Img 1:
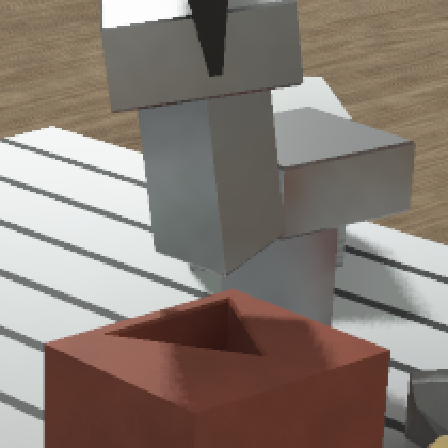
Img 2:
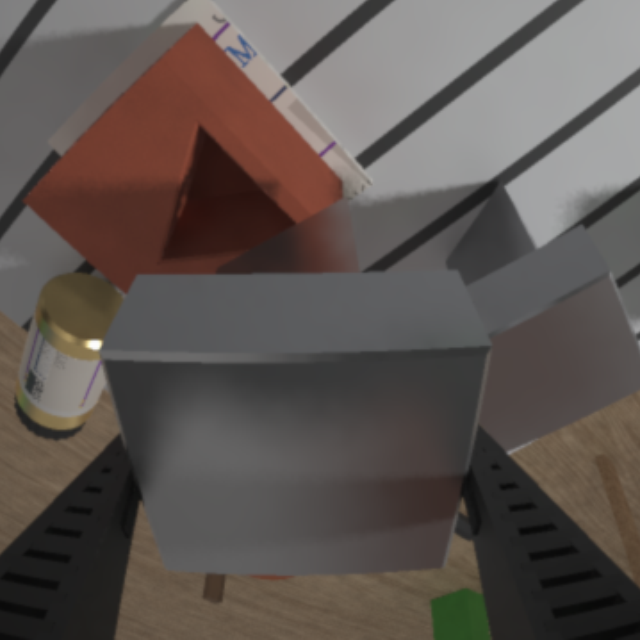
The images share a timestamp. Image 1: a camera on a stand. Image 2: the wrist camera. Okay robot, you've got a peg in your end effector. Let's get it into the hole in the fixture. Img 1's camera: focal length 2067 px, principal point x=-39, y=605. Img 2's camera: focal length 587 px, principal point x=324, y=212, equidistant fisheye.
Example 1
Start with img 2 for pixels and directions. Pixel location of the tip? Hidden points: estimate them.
x=303, y=265
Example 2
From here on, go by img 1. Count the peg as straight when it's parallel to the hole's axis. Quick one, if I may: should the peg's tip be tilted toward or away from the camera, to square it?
Away
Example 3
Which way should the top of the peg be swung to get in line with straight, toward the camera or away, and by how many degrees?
Toward the camera, 2°
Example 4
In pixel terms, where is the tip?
x=222, y=255
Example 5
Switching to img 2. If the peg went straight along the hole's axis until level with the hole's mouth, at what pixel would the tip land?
x=305, y=235
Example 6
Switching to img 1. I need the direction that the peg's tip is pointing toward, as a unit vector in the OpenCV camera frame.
[0.16, 0.89, 0.43]
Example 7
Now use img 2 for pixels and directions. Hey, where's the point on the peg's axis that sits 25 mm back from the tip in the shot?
x=302, y=310
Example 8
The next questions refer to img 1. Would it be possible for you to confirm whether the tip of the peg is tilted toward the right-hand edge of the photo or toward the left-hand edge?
It is tilted toward the right-hand edge.
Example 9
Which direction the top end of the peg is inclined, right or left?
It is inclined to the left.
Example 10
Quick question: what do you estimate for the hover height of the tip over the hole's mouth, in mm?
15.7
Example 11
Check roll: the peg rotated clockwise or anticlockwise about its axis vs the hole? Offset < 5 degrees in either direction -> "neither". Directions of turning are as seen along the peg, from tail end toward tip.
clockwise
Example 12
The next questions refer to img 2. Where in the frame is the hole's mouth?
x=222, y=213
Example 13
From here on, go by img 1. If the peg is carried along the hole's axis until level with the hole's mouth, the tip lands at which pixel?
x=220, y=301
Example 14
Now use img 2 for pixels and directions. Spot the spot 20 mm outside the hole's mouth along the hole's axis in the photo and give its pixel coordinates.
x=211, y=250
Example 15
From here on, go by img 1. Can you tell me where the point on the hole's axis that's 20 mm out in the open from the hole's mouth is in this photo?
x=202, y=269
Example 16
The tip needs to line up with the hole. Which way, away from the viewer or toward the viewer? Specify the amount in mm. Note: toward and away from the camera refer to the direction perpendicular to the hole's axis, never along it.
26.1 mm toward
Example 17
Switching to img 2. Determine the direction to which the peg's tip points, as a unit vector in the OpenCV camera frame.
[-0.02, -0.38, 0.92]
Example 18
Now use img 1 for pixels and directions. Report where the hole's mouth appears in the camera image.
x=200, y=328
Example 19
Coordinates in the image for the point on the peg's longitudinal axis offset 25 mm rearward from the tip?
x=213, y=181
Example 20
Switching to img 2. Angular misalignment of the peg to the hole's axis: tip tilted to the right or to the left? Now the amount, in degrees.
0 degrees
